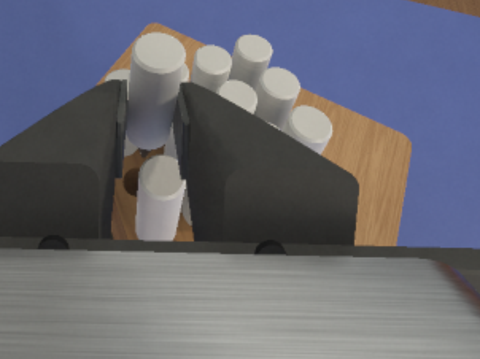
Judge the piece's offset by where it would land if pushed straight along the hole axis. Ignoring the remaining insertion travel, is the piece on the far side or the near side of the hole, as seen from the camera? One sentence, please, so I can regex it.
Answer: It is on the near side.
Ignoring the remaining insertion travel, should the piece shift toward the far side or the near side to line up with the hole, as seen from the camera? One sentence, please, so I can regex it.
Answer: It should shift toward the far side.
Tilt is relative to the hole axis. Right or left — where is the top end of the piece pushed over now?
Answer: It is pushed over to the right.
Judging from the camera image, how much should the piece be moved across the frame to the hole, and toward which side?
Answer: 1.7 mm toward the left
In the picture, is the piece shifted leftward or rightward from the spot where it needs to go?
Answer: It's shifted rightward.
